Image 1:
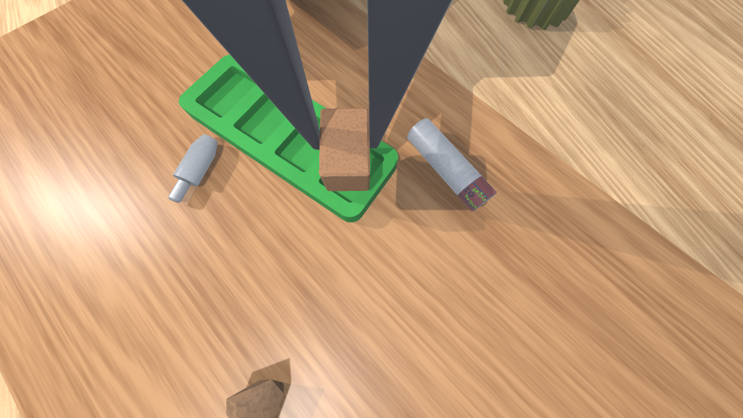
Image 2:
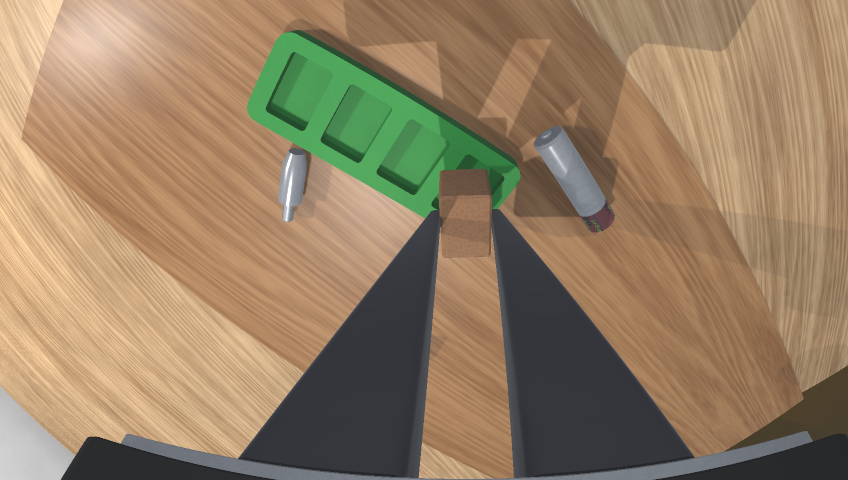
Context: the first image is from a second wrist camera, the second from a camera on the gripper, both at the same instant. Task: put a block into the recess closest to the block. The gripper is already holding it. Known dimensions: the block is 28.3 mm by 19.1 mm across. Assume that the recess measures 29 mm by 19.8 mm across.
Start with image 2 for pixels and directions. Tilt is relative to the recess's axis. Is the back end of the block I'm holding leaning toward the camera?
No.
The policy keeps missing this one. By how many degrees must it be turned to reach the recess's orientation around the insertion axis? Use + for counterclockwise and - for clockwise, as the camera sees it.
-36°
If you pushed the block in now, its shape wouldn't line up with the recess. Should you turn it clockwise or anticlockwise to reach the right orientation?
Turn it clockwise.
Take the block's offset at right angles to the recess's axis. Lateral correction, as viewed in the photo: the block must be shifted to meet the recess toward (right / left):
Right
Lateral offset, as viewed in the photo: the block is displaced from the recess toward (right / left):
Left
